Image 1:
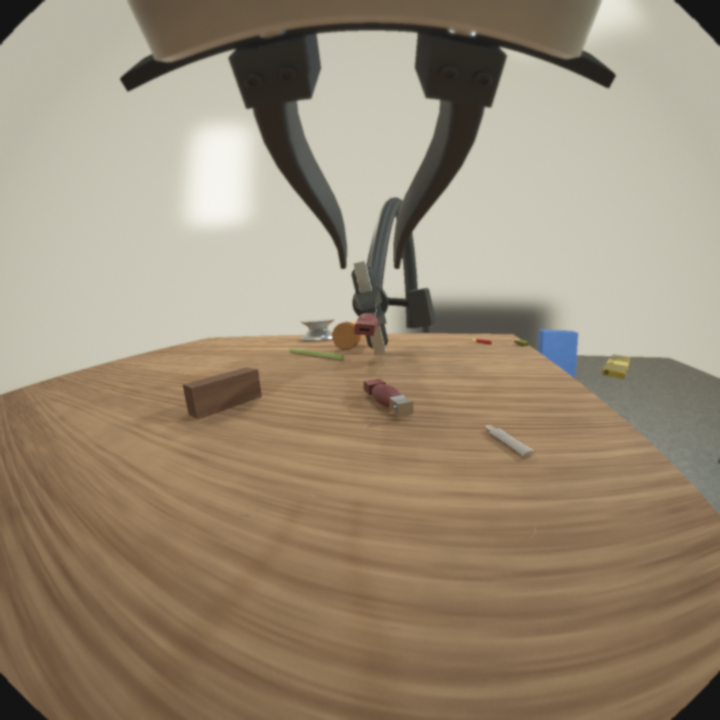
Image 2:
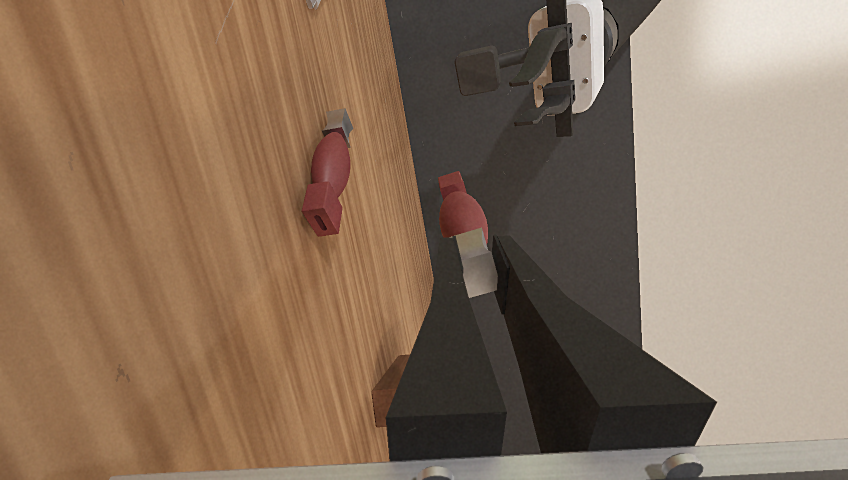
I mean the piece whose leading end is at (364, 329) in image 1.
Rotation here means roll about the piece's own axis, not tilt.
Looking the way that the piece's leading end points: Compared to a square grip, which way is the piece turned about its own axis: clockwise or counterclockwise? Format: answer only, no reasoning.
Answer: Counterclockwise

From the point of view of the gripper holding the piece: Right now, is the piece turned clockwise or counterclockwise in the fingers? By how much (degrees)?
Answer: Counterclockwise, 16.8°

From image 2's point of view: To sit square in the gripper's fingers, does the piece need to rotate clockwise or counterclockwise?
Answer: Clockwise

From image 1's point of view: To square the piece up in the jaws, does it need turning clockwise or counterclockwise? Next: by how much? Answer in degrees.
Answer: Counterclockwise, 16.8°
